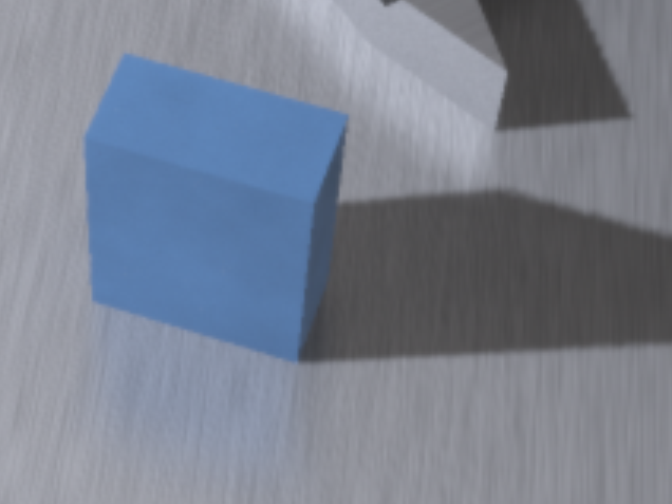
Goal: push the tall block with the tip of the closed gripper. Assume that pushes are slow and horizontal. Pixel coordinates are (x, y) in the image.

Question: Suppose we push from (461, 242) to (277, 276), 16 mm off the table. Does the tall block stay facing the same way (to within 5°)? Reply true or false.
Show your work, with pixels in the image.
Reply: In the image, it goes mostly left.
The center of mass is at (213, 213). Projected to the push's height, it's at (211, 258).
The push's line passes below the center of mass.
Pushing left, below the center of mass, turns it clockwise.
Answer: false
